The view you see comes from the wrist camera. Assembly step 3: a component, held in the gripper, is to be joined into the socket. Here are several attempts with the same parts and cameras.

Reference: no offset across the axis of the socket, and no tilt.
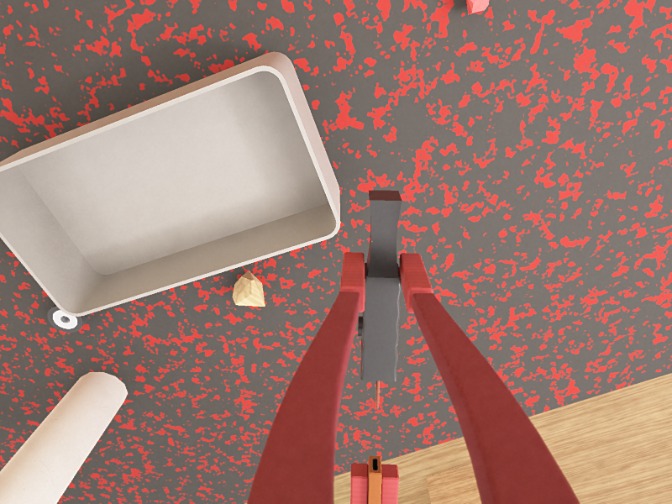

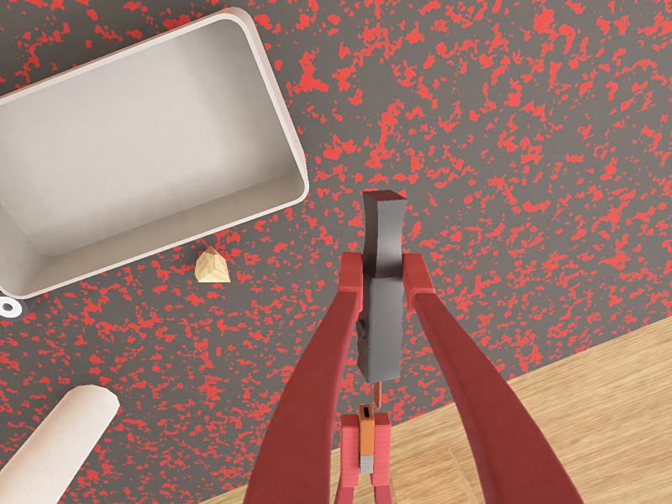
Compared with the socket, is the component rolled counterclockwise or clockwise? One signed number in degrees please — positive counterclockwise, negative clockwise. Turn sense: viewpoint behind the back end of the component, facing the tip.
+12
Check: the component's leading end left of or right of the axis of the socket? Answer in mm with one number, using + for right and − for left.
+3.7
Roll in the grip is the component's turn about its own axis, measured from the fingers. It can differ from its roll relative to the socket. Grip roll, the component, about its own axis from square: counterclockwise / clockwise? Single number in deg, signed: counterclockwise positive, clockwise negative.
+18
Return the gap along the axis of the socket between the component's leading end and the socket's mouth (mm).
3.3

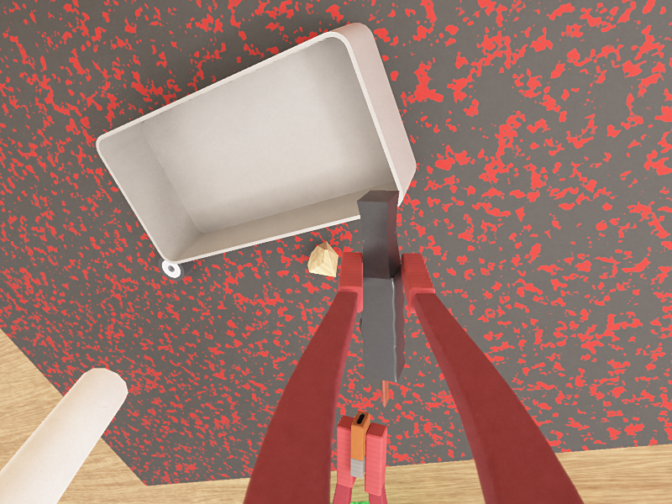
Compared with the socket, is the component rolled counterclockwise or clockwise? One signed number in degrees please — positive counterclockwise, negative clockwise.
-1
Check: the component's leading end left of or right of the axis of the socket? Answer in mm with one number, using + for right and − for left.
+8.9
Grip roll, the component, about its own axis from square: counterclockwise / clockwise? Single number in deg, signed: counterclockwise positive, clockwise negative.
-18
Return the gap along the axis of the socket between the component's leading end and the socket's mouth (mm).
9.7

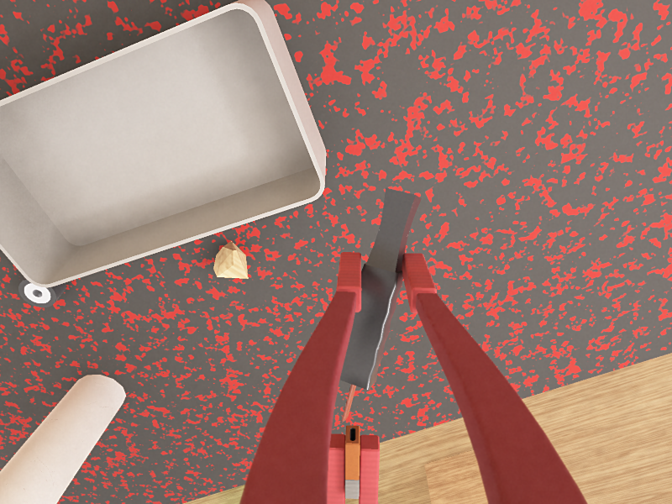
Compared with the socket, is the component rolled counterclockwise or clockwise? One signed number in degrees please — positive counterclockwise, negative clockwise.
-17
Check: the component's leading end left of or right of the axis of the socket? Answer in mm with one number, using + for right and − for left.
-2.7
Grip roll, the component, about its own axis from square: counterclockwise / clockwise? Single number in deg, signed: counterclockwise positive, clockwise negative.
-15
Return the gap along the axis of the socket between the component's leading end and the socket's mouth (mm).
6.2

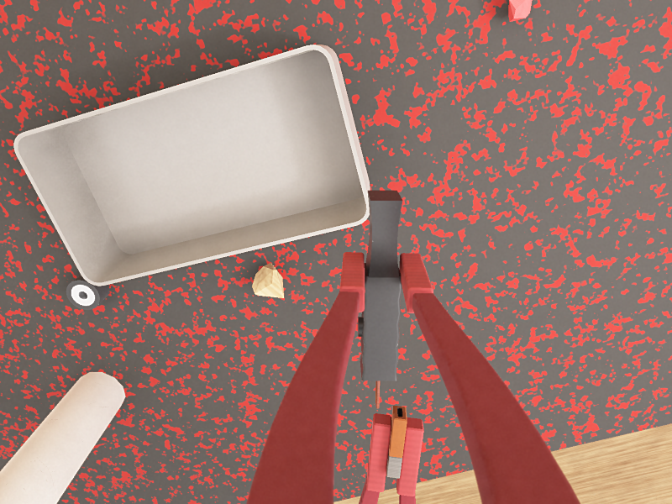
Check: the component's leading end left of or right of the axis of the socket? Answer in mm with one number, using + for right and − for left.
-8.4
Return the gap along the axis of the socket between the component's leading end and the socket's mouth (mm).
2.9

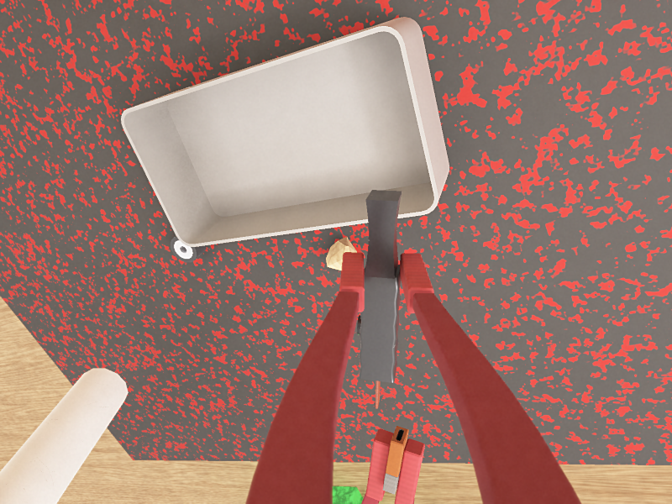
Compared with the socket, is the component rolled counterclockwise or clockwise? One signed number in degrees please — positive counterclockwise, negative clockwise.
+9
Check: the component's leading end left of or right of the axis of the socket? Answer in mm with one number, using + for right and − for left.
-9.7
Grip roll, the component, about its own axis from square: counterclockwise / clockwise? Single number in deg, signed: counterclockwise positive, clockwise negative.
-9
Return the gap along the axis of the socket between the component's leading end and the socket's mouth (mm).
11.9

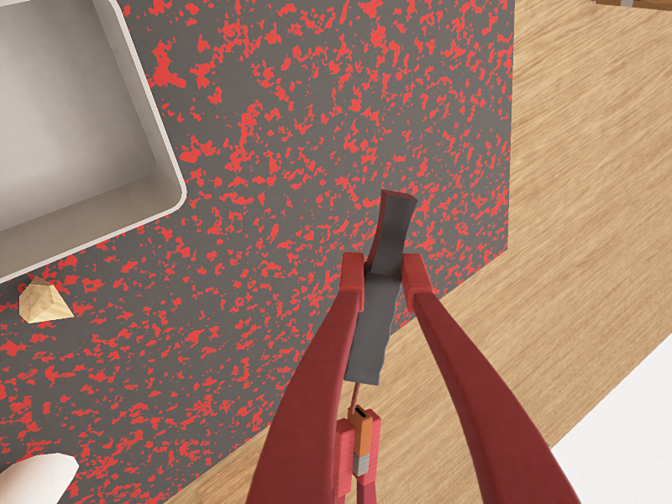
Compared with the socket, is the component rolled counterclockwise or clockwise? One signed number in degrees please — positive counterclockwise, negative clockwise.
-31
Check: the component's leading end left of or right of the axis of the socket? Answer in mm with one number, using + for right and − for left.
-2.9
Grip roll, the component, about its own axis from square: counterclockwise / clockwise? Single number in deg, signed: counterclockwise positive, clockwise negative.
+4
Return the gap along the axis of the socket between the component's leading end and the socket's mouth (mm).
2.8

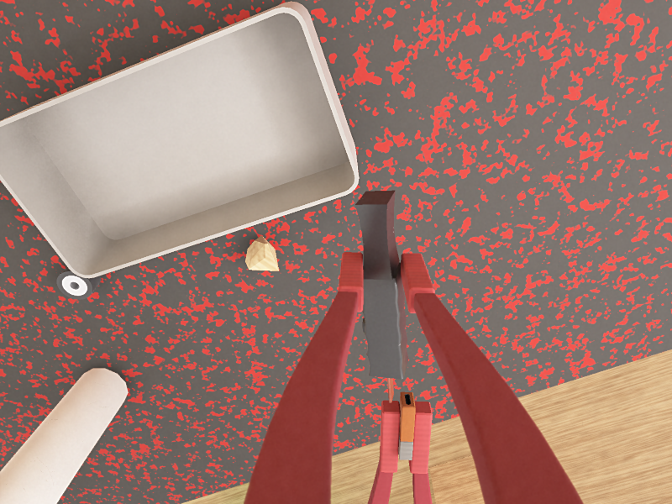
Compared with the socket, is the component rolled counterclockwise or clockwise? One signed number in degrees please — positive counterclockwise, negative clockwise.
-14
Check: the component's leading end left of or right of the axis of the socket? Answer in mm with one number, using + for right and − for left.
-5.8
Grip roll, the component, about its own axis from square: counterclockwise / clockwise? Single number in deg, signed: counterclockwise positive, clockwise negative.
-14
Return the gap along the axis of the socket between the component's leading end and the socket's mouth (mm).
0.4
